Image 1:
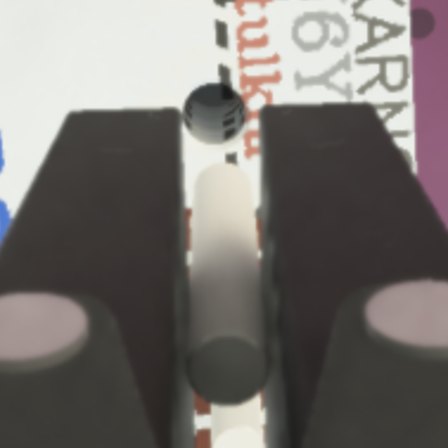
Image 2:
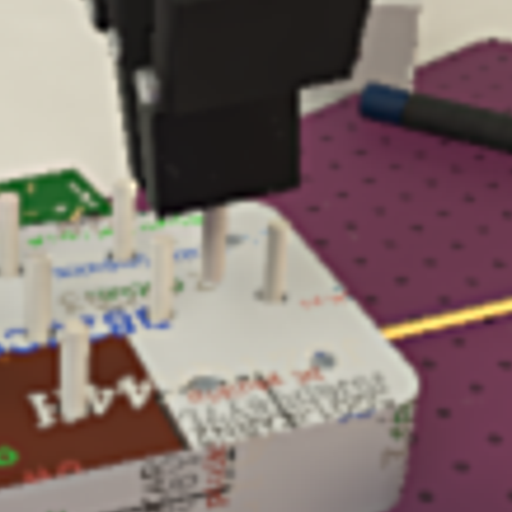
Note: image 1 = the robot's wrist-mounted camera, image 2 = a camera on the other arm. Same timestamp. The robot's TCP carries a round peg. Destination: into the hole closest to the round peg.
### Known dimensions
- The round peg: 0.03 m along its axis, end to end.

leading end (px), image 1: [222, 190]
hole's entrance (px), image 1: [214, 115]
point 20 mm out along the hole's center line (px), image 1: [215, 185]
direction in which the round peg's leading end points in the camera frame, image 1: [-0.02, -0.27, 0.96]
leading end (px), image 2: [211, 277]
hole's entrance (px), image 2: [203, 382]
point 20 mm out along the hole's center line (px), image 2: [209, 282]
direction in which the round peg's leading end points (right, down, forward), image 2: [-0.10, 0.89, 0.45]
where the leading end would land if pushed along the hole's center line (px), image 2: [203, 383]
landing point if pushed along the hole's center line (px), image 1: [220, 115]

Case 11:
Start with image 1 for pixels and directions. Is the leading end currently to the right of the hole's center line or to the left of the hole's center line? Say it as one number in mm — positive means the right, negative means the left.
0.5

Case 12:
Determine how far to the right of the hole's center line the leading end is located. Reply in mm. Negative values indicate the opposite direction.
0.5

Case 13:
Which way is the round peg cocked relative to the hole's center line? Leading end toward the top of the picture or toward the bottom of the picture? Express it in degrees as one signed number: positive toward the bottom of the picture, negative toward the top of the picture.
0
